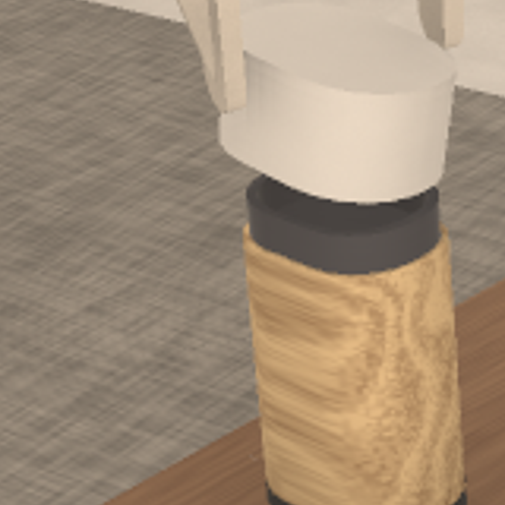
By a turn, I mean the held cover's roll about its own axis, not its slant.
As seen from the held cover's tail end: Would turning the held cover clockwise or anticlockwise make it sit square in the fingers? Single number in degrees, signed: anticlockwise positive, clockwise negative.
-25

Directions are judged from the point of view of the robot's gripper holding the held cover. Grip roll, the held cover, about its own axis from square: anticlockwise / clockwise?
Anticlockwise

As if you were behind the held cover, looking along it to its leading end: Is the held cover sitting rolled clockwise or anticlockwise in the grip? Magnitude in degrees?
25° anticlockwise

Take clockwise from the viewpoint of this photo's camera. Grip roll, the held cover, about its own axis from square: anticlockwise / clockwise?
Anticlockwise
